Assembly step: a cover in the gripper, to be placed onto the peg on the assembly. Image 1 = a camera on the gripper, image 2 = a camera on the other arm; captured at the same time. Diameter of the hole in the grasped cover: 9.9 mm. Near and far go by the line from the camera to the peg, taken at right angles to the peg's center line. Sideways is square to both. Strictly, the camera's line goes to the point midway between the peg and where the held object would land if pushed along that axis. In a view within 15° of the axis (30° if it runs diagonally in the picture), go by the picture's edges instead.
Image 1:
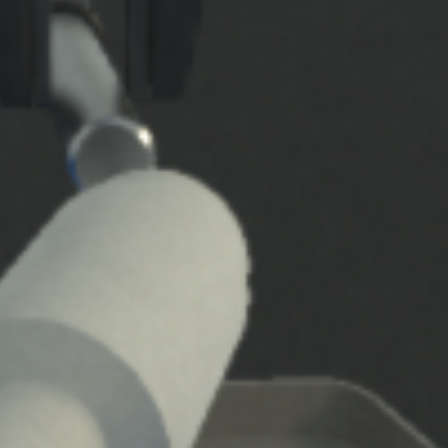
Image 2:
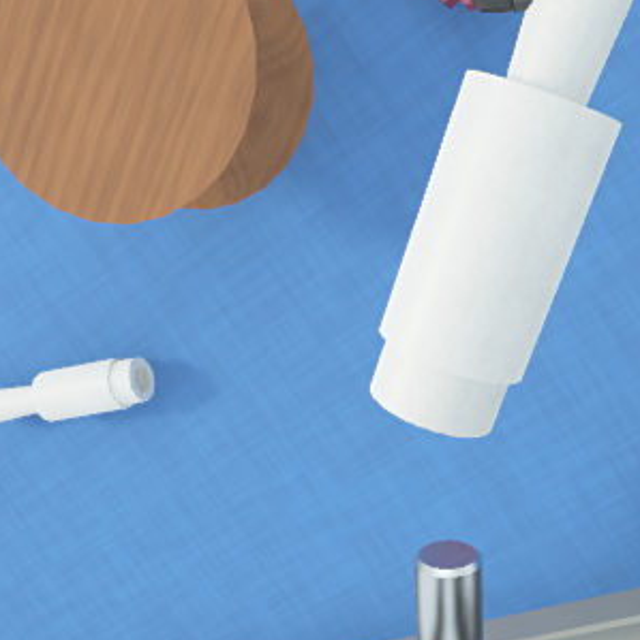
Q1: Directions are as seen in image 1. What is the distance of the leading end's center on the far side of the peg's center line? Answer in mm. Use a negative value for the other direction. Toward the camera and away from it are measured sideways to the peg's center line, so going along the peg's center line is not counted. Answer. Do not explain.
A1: 4
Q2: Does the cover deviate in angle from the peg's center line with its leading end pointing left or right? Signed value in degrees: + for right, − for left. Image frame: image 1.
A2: 19
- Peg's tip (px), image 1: x=112, y=161
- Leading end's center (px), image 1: x=159, y=254
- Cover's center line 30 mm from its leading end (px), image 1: x=76, y=386
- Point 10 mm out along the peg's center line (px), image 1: x=125, y=191
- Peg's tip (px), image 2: x=447, y=554
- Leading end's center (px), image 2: x=430, y=408
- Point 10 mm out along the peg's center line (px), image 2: x=446, y=484
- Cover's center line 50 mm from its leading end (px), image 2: x=574, y=14
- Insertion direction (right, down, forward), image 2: [0.03, 0.96, 0.28]
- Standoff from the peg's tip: 19 mm
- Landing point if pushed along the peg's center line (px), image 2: x=434, y=542
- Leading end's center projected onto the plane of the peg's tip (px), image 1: x=130, y=191
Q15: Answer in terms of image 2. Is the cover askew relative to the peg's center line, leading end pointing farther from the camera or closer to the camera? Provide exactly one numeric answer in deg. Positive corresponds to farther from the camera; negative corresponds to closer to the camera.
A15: 0
